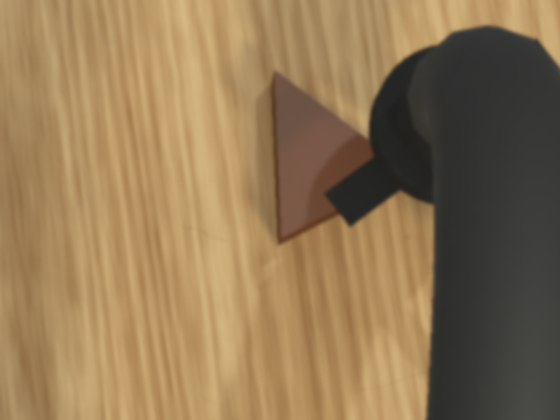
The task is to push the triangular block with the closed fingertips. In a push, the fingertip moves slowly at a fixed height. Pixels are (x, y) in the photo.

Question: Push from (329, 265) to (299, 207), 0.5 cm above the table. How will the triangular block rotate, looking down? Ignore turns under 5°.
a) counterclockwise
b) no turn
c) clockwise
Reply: c
